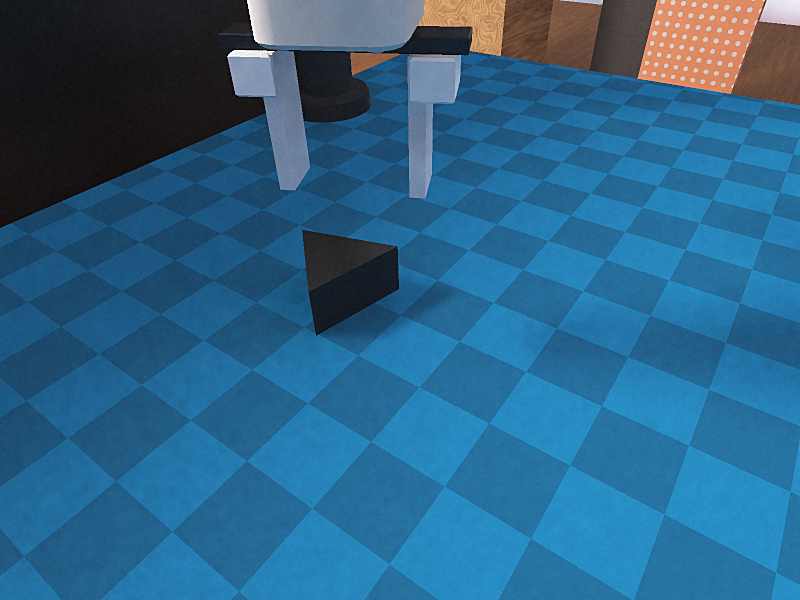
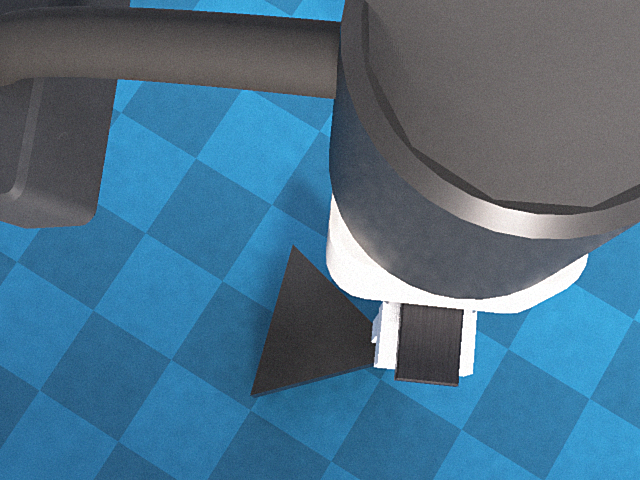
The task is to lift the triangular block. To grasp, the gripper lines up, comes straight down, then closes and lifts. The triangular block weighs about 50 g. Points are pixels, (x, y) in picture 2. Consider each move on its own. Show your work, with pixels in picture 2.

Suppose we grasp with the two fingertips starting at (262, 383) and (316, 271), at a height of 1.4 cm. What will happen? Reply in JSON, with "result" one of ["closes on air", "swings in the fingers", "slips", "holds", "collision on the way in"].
Way in: a finger hits the triangular block at (293, 252).
Answer: {"result": "collision on the way in"}

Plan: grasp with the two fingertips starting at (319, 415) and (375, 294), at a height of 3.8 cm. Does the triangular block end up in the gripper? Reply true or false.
Way in: clear.
Between the pads: nothing. They close 0.6 cm short of it.
Answer: false
